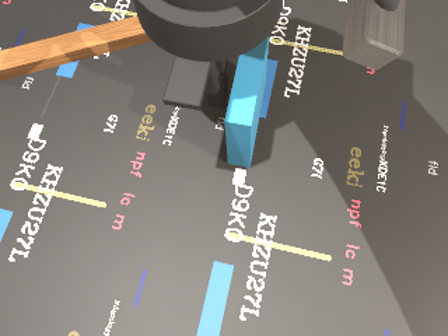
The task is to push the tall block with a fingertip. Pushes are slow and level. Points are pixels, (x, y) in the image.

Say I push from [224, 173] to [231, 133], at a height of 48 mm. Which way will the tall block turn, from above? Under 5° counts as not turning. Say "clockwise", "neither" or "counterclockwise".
neither
